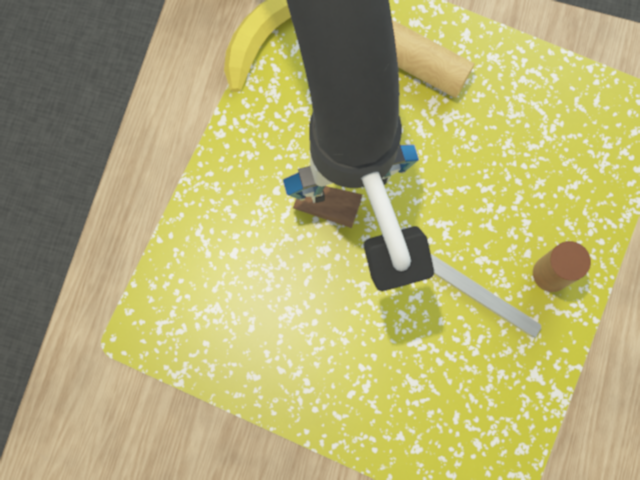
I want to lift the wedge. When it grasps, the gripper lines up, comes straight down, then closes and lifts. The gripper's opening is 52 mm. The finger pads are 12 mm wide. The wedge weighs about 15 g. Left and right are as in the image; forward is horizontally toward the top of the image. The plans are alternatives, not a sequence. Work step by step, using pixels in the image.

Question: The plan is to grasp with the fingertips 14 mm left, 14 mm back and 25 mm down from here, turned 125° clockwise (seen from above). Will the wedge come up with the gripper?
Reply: Open fingertips: [325, 231] and [342, 183]
Their height above the table: 7 mm
Way in: clear.
The fingers overlap it by 12 mm from their tips.
Width at the pads: 29 mm
Once gripped, the pads press on it head-on.
Weight: about 15 g
Center of mass: [334, 205], 0 mm horizontally from the middle of where it's gripped
The pads can hold that.
Answer: Yes.

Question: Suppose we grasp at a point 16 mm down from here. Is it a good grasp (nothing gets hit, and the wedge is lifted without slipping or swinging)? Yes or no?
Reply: Open fingertips: [323, 198] and [374, 184]
Their height above the table: 15 mm
Way in: clear.
The fingers overlap it by 8 mm from their tips.
They meet a corner or a slope.
That's too steep for friction to hold.
Answer: No

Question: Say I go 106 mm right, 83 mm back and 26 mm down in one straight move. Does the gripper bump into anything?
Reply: Path of the gripper's tip: [349, 186] to [458, 276]
Height above the table: 31 mm to 5 mm
After 37 mm, a finger hits the wedge at [352, 217].
Answer: Yes.
